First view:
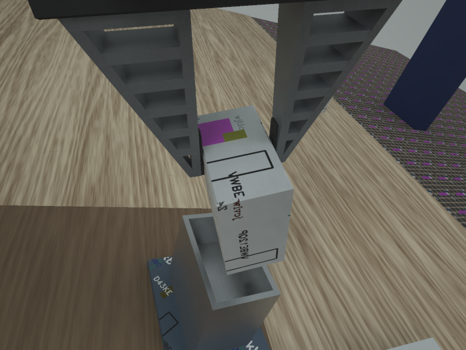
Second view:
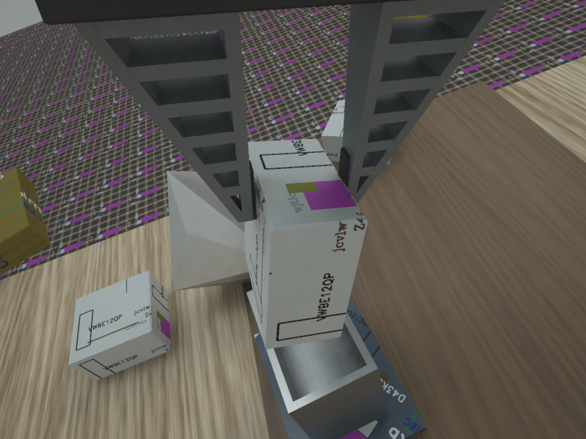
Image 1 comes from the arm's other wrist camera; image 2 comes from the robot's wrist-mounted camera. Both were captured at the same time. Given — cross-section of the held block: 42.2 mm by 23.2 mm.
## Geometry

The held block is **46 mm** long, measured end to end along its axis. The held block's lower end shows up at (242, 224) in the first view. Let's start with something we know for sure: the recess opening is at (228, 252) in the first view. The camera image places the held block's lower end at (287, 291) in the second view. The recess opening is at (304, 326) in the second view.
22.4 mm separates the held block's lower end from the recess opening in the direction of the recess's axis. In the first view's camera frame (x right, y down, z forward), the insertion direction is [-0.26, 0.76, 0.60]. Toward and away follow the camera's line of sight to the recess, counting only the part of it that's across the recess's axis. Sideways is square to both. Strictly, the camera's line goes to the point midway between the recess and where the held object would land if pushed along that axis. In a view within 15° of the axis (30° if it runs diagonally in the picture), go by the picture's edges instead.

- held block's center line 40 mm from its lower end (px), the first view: (238, 160)
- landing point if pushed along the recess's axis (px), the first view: (229, 255)
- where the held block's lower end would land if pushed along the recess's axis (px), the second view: (303, 322)
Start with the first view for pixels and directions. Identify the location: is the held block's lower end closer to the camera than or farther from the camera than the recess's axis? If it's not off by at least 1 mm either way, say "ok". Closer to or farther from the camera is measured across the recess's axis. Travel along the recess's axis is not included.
closer
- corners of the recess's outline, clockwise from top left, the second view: (254, 294), (314, 266), (367, 365), (293, 401)
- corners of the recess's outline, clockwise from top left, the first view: (188, 218), (236, 214), (273, 290), (216, 302)
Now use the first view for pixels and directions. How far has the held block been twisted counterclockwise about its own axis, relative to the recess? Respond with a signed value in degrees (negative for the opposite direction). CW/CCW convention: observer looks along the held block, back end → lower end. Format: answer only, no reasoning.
-6
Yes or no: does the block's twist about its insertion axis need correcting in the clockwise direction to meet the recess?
No
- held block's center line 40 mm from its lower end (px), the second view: (296, 194)
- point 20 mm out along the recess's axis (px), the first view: (239, 224)
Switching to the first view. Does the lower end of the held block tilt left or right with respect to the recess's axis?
right
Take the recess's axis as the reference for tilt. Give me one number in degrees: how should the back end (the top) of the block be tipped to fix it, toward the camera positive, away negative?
-16°
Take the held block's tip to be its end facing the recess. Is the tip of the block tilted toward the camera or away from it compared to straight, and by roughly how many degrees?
Away from the camera, 16°
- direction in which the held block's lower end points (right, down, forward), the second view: [-0.07, 0.79, 0.61]
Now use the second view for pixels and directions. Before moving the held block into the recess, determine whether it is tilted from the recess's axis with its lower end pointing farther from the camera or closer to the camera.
closer
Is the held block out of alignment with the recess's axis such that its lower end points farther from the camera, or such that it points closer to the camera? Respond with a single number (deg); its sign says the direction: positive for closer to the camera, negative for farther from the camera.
2
